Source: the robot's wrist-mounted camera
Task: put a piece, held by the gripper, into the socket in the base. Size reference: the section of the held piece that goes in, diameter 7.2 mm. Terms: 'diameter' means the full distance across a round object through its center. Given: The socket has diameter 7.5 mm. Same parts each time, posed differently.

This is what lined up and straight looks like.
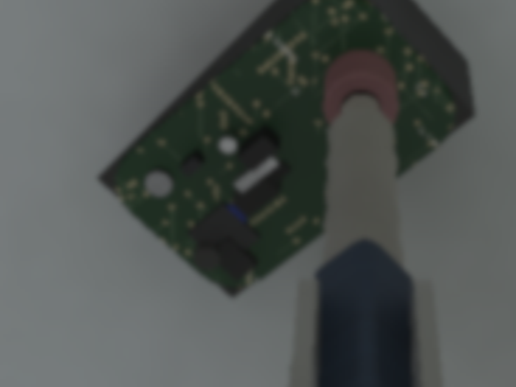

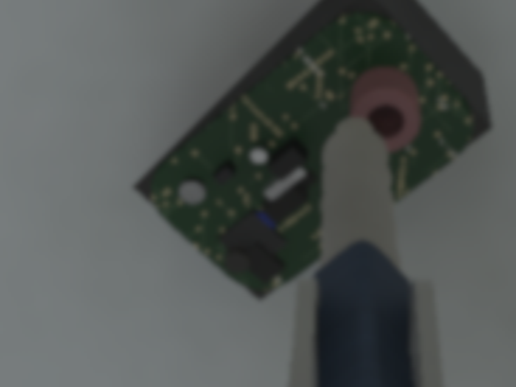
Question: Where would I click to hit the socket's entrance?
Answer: (385, 121)

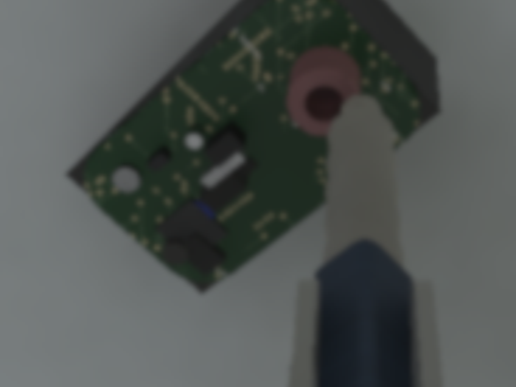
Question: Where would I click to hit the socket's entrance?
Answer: (324, 103)

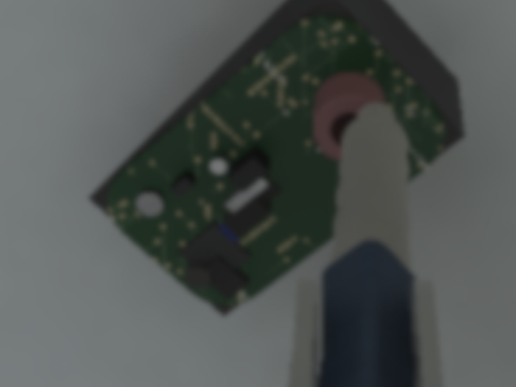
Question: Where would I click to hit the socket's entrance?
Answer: (350, 130)

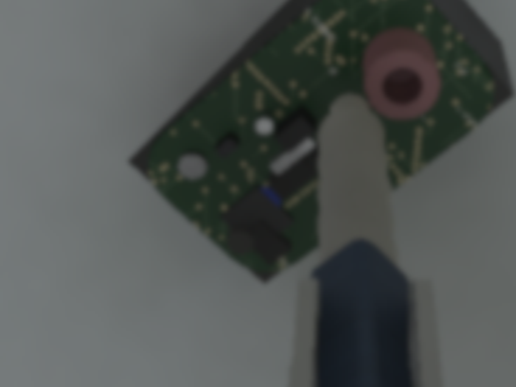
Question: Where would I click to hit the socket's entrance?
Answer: (402, 86)

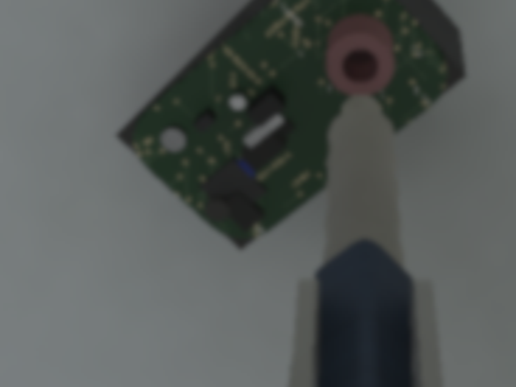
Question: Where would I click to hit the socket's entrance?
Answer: (360, 66)

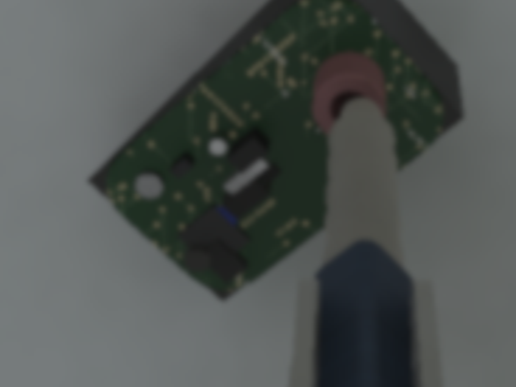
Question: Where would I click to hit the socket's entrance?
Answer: (349, 108)

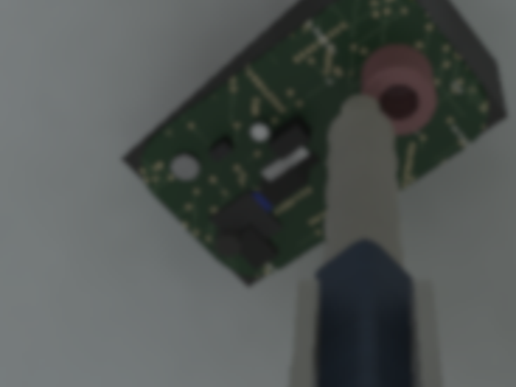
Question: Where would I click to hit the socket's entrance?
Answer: (399, 102)
